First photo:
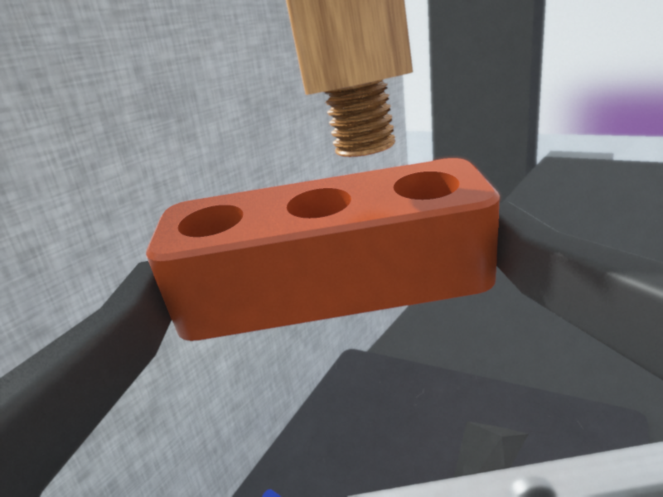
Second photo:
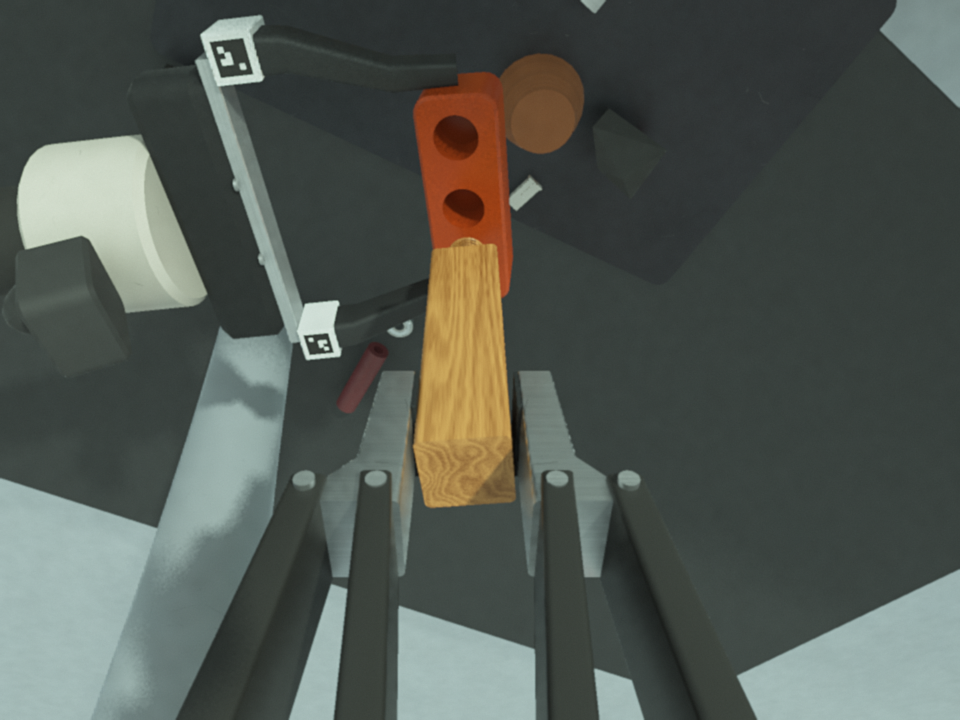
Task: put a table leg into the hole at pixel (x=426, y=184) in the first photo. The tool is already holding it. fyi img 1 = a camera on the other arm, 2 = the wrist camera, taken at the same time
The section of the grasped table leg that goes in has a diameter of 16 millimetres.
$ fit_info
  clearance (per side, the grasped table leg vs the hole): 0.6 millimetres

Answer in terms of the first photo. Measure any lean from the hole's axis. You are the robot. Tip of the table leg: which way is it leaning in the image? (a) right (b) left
a
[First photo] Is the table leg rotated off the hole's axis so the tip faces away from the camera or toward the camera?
toward
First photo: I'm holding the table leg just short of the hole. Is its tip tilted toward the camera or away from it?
Toward the camera.
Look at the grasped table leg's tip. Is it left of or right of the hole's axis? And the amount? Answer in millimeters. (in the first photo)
left, 14.7 mm
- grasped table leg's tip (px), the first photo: [365, 148]
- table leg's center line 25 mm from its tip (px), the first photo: [348, 42]
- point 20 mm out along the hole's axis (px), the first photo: [423, 109]
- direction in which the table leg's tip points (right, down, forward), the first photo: [0.19, 0.89, 0.42]
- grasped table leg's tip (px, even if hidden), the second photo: [467, 254]
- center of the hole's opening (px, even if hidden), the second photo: [470, 270]
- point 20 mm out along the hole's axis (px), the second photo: [464, 296]
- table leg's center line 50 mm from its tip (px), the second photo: [466, 322]
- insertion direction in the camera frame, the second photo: [0.12, -0.63, 0.77]
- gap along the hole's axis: 12.1 mm
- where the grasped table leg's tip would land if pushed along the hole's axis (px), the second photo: [470, 239]
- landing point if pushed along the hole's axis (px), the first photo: [370, 191]
